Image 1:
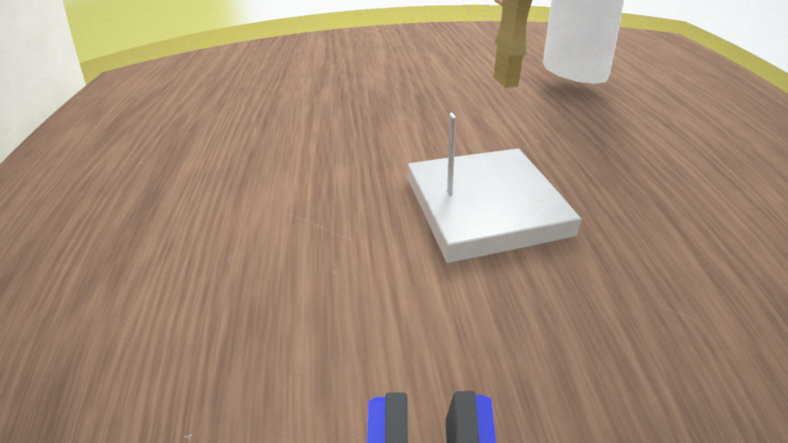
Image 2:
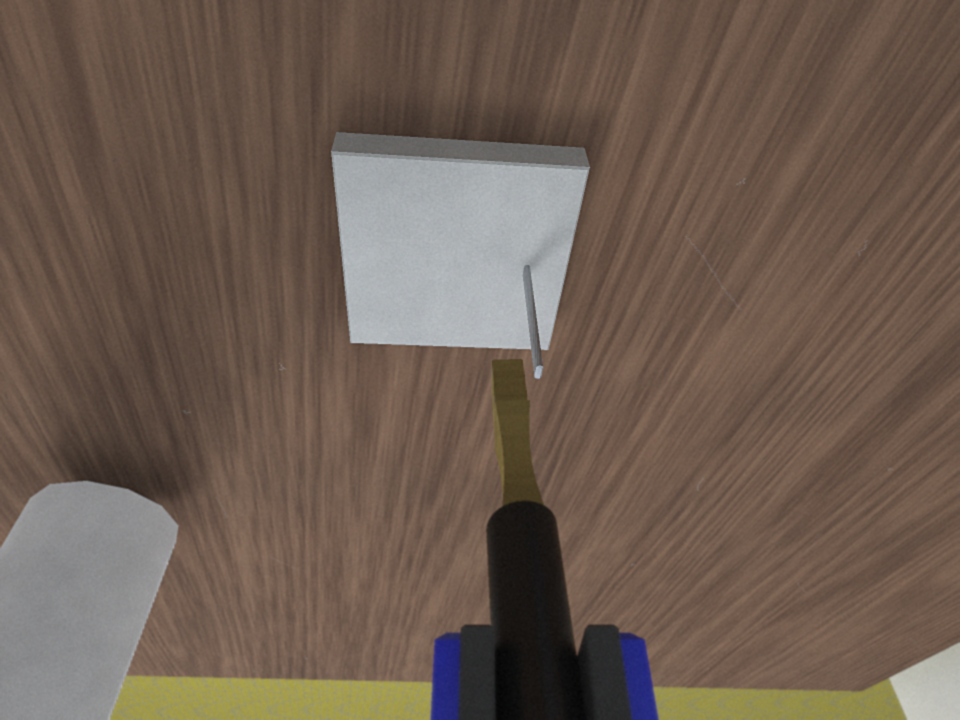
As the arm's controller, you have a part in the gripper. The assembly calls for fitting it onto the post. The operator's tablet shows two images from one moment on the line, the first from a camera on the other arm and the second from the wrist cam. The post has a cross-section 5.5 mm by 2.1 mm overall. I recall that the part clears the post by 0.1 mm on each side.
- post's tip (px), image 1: [452, 114]
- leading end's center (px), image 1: [505, 82]
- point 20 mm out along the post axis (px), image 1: [453, 76]
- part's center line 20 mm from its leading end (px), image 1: [511, 38]
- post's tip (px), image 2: [538, 373]
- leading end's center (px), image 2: [506, 376]
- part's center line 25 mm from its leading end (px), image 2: [514, 460]
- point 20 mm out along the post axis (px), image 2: [545, 429]
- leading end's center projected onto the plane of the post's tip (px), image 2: [501, 301]
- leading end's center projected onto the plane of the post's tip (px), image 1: [501, 135]
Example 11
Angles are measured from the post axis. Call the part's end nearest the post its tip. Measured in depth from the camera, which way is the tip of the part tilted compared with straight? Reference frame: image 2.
Away from the camera
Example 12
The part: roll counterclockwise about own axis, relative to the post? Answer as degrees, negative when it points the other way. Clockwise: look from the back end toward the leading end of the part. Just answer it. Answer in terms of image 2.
+5
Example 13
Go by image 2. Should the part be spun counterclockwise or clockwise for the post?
Clockwise
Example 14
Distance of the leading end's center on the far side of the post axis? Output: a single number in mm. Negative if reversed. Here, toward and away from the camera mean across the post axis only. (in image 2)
-29
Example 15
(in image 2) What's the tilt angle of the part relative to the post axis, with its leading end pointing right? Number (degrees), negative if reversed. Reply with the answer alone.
-1
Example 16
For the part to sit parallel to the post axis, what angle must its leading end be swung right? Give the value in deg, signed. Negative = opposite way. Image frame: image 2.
+1
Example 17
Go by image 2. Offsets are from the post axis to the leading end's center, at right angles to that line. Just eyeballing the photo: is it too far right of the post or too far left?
It's too far left.
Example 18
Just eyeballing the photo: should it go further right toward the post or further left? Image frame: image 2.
It should go further right.
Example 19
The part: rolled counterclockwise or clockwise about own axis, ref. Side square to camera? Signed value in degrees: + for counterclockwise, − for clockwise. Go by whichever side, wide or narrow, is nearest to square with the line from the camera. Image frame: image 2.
-5
